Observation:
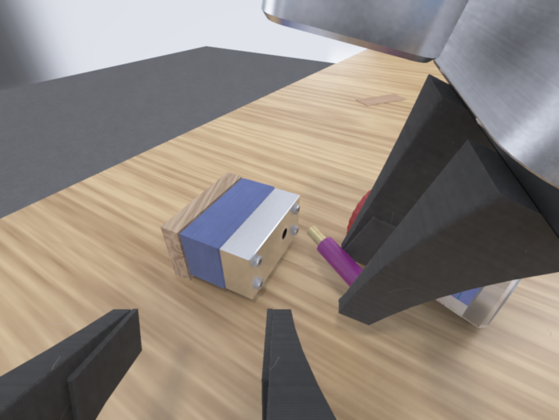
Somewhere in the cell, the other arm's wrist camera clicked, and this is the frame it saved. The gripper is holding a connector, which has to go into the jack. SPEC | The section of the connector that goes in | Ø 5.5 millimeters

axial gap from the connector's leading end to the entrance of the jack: 13.2 mm
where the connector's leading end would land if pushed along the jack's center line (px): [285, 221]
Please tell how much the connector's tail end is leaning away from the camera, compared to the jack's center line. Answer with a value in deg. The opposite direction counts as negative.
-21
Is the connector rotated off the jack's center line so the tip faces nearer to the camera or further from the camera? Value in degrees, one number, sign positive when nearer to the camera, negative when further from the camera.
-21
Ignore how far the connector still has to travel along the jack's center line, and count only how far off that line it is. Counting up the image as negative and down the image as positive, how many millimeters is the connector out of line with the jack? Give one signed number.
-6.0 mm
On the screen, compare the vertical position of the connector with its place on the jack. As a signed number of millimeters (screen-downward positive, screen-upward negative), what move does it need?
+6.0 mm
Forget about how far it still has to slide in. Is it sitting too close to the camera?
Yes
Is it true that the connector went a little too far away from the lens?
No
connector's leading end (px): [310, 229]
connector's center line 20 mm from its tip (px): [337, 258]
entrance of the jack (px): [284, 233]
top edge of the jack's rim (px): [286, 228]
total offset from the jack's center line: 7.4 mm
